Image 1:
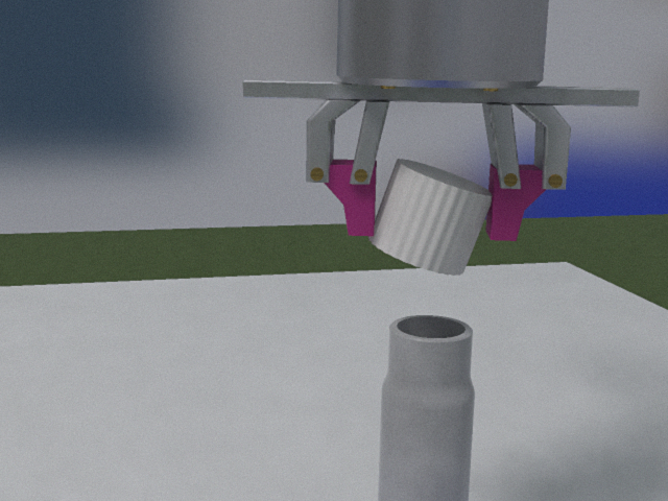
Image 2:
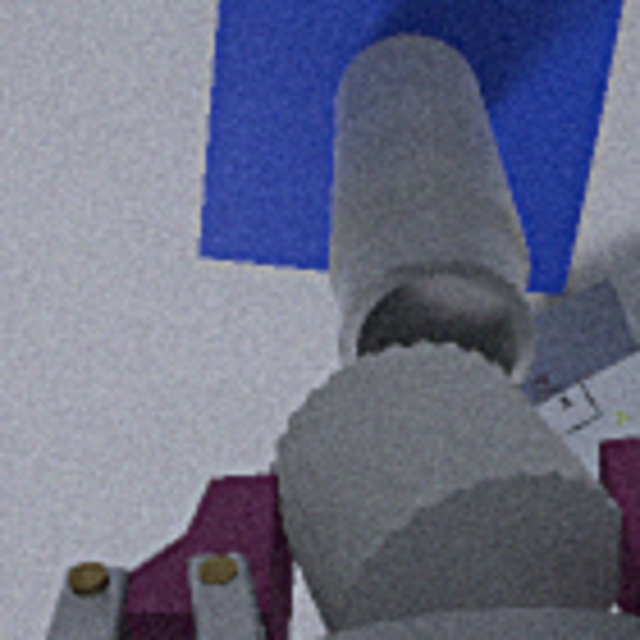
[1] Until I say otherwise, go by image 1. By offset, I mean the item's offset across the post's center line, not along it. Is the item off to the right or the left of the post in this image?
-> The left
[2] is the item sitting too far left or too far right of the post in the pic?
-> too far left
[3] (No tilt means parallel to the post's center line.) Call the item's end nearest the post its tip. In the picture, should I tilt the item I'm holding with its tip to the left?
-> No
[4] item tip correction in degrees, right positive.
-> 17.8
